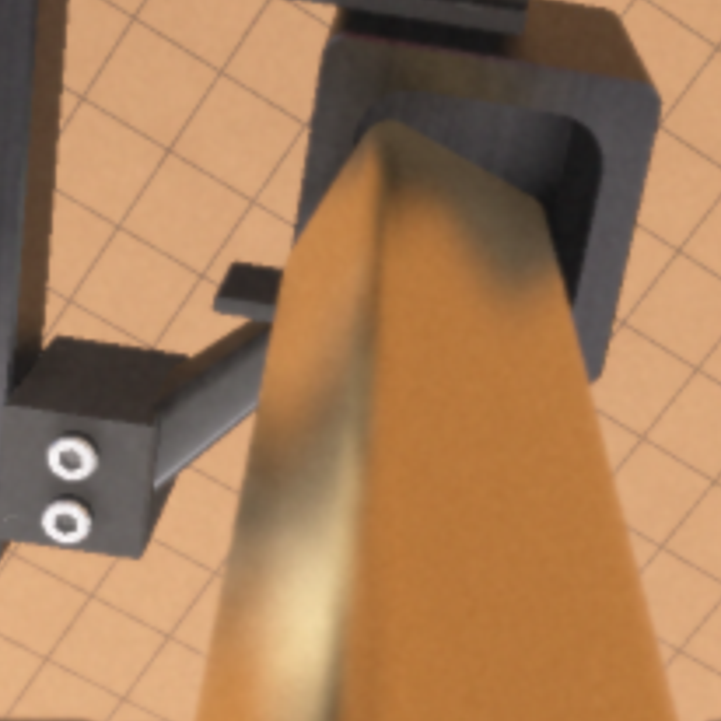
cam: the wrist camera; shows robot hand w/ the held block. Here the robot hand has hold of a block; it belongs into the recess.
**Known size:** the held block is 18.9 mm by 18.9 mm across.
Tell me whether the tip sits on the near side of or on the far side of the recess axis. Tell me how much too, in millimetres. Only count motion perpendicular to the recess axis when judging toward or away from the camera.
Near side, 1 mm

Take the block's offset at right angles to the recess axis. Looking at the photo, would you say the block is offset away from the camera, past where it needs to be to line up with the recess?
No

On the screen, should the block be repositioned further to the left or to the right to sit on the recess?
It should be repositioned further to the right.

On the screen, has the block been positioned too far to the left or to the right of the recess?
It has been positioned too far to the left.

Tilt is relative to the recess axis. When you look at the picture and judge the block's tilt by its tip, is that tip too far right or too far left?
The tip is too far left.

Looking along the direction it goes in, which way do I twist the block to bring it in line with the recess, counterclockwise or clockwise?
Twist it 22° counterclockwise.
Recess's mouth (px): (467, 219)
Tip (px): (415, 243)
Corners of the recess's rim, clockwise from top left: (363, 81), (614, 122), (565, 348), (325, 312)
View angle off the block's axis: 24°
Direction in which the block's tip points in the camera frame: [-0.06, -0.27, 0.96]
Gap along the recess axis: 8 mm
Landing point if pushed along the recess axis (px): (416, 209)
